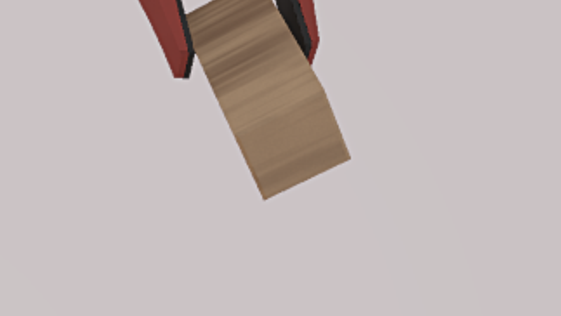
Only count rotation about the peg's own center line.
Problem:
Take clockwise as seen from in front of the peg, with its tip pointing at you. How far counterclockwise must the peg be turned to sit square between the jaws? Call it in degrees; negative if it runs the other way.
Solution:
-28
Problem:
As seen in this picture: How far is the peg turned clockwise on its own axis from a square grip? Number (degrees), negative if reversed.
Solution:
-28
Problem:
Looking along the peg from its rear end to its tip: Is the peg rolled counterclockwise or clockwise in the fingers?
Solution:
clockwise
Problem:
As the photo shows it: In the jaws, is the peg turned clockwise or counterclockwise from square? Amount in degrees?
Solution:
counterclockwise, 28°
